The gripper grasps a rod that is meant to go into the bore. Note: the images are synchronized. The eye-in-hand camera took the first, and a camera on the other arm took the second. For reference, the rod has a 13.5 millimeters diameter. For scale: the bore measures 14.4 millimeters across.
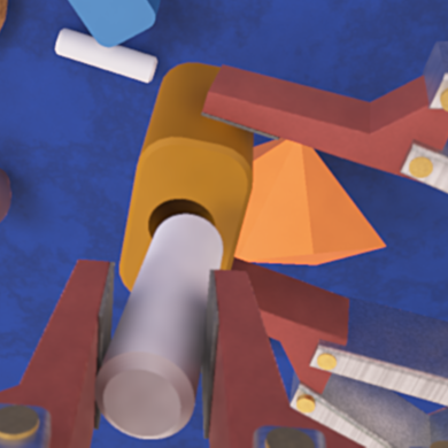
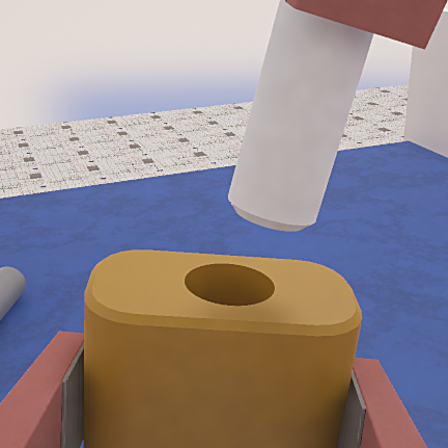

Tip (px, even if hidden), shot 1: [188, 243]
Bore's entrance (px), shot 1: [181, 227]
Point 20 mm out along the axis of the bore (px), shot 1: [172, 285]
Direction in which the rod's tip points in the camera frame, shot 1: [0.19, -0.30, 0.93]
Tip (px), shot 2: [268, 218]
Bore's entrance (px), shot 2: [229, 283]
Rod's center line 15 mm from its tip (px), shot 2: [297, 120]
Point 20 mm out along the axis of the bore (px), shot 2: [241, 161]
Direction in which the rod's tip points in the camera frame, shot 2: [-0.24, 0.92, 0.31]
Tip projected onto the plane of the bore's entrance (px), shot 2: [260, 290]
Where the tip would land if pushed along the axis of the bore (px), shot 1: [193, 210]

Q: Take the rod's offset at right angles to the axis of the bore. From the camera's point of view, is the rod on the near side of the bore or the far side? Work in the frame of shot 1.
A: The near side.

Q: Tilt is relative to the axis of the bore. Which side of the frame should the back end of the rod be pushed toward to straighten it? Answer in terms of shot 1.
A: Right

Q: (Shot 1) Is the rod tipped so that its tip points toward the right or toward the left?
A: Its tip points toward the right.

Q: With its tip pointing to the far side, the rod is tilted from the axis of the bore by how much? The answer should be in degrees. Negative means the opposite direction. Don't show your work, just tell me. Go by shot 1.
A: +10

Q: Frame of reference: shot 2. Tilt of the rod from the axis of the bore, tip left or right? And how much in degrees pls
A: 9° left

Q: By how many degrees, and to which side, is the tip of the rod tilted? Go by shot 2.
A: 9° to the left

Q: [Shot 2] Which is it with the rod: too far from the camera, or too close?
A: Too close to the camera, 1.1 mm.
